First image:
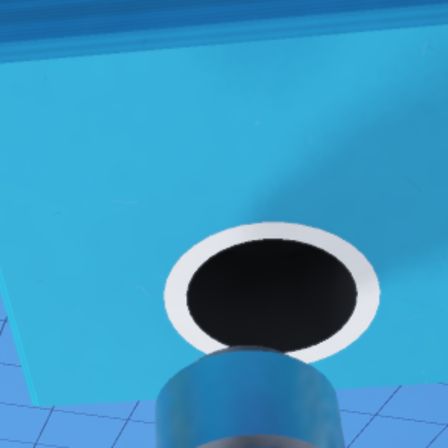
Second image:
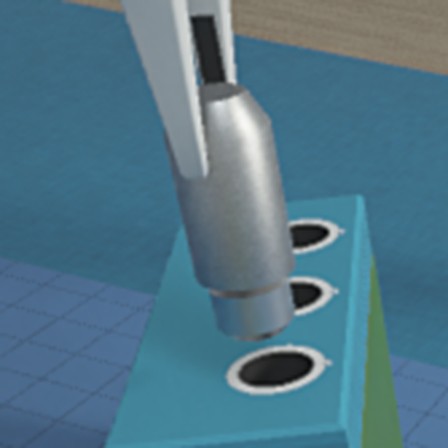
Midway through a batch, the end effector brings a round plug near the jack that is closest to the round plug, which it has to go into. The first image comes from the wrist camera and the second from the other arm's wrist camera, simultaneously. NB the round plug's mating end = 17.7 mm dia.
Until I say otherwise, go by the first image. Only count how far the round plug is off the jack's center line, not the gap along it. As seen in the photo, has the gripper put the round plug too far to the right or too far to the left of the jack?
It has put it too far to the left.
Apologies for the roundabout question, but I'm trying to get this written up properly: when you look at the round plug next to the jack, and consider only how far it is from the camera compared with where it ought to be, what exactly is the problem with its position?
It's too close to the camera
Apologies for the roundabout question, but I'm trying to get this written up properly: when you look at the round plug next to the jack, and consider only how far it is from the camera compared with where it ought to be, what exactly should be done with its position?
Move it farther from the camera
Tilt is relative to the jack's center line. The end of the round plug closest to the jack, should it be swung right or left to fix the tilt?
It should be swung right.
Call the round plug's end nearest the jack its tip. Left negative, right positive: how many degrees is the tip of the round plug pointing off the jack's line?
-2°
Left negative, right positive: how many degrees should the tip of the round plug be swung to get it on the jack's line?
2°
